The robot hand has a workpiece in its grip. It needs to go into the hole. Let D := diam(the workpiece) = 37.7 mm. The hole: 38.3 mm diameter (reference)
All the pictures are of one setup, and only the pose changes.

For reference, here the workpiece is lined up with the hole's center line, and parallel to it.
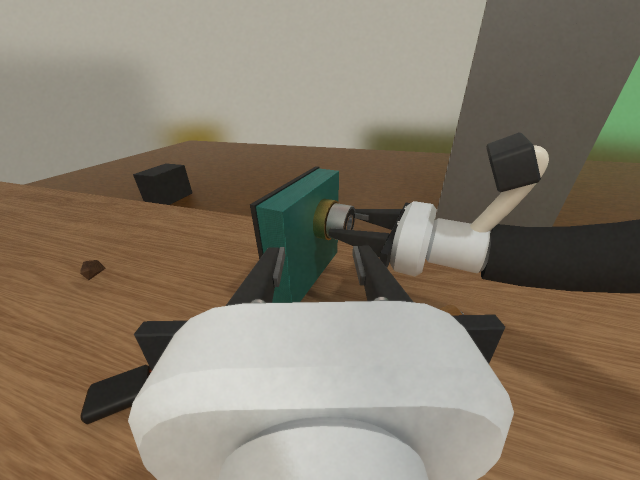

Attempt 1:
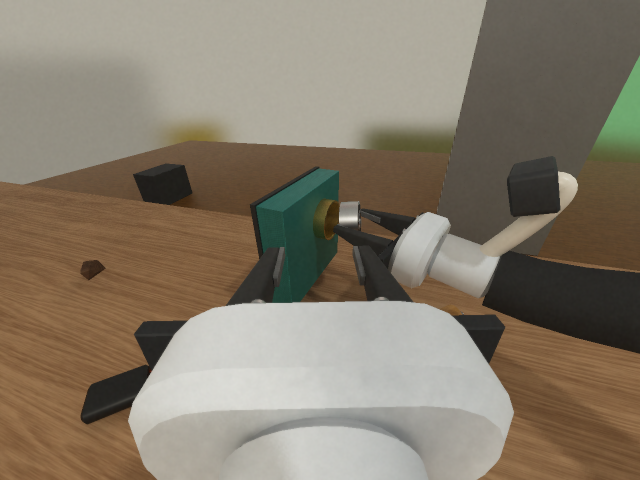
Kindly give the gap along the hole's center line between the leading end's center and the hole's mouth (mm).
10.7 mm

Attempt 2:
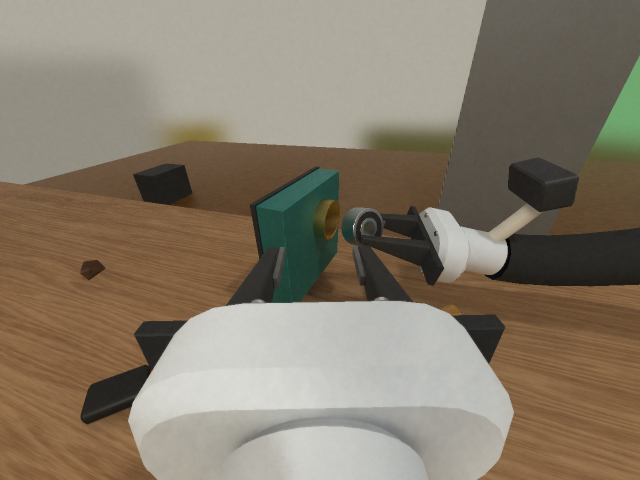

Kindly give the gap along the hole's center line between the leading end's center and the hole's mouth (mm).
29.3 mm

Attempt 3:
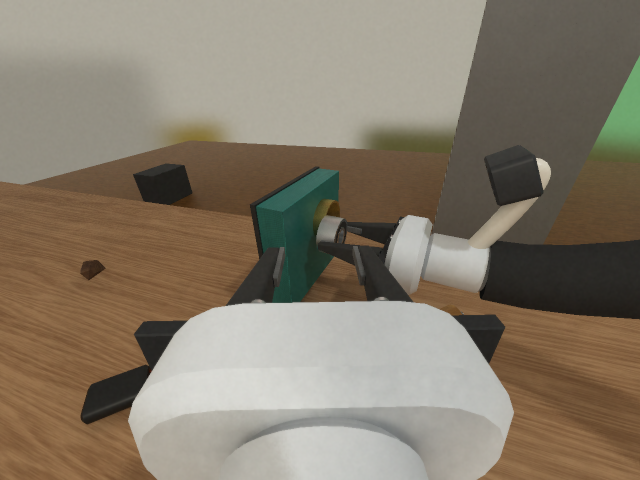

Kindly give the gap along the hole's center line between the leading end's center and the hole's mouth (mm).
0.5 mm
